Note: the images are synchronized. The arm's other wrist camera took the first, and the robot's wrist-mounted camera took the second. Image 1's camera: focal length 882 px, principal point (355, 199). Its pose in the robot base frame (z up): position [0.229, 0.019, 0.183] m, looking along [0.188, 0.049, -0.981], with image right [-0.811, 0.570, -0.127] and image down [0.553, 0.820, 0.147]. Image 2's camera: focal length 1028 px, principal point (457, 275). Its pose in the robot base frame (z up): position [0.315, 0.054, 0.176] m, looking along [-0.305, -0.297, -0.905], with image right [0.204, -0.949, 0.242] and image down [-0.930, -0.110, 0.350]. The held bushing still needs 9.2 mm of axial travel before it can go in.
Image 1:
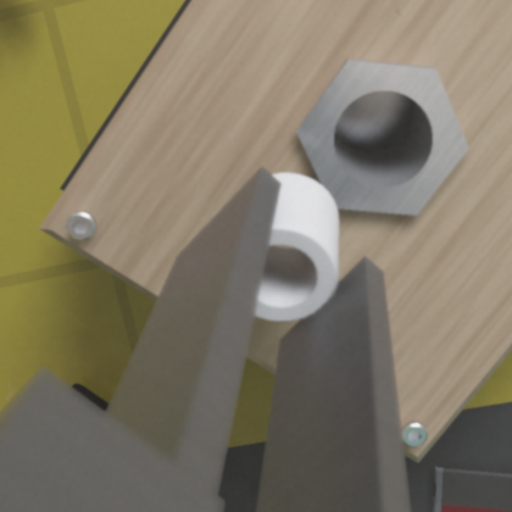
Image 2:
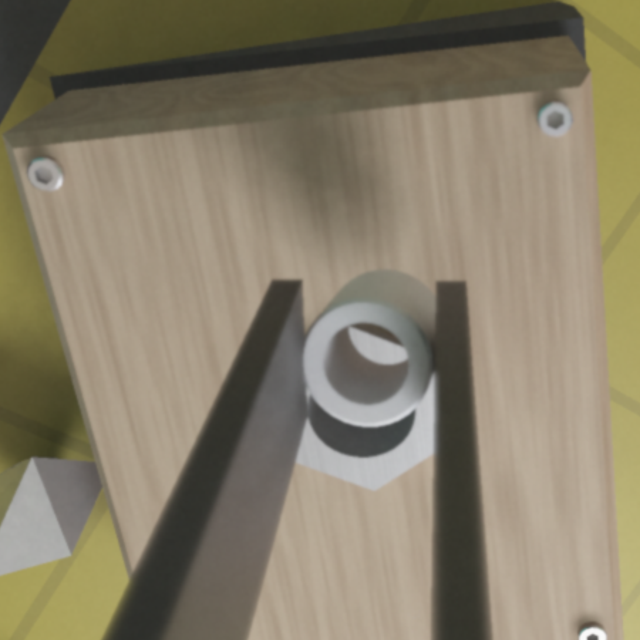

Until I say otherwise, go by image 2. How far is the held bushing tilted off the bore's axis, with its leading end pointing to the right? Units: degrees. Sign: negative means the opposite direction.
+7

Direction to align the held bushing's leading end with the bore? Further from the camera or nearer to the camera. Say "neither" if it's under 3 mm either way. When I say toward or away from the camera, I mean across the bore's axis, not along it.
Further

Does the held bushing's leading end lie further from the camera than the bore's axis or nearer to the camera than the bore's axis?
Nearer

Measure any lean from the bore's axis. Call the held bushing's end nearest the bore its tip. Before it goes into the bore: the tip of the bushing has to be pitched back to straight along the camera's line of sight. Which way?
Toward the lens

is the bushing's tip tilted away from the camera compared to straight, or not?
yes

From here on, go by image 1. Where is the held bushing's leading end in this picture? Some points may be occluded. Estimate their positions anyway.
(287, 219)

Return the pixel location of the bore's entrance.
(383, 140)

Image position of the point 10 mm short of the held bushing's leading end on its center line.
(283, 252)

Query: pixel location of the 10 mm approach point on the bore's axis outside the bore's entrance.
(389, 154)

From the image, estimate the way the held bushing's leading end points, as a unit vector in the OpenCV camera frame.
[-0.01, -0.46, 0.89]

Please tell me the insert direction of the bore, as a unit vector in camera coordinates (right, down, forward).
[-0.06, -0.28, 0.96]

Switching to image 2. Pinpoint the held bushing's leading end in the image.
(386, 327)

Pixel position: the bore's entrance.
(361, 411)

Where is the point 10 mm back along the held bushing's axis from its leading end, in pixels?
(374, 348)

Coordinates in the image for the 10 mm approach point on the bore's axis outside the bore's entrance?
(356, 447)

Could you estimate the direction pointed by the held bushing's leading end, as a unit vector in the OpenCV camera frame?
[0.08, -0.22, 0.97]

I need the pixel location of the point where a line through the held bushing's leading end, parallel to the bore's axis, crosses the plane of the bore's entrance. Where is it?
(389, 299)

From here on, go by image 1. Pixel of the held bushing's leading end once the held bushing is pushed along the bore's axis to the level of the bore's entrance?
(287, 202)
